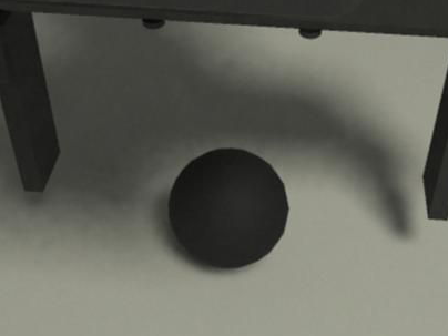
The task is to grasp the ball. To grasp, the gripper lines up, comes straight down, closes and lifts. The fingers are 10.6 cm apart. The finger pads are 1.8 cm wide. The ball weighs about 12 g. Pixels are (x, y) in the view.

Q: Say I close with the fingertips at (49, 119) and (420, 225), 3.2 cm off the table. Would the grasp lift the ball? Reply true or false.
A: false
